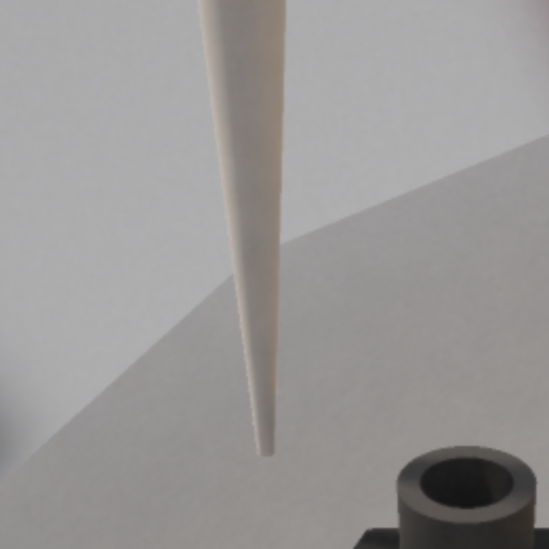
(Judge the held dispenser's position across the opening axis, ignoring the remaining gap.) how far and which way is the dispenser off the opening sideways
20 mm left
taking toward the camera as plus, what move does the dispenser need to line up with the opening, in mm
+8 mm
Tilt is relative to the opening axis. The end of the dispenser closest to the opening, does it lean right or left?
It leans left.
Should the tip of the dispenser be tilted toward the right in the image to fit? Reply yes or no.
yes
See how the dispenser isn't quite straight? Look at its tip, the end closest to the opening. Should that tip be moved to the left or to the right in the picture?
Right
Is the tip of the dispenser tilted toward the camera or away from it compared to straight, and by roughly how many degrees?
Toward the camera, 2.3°
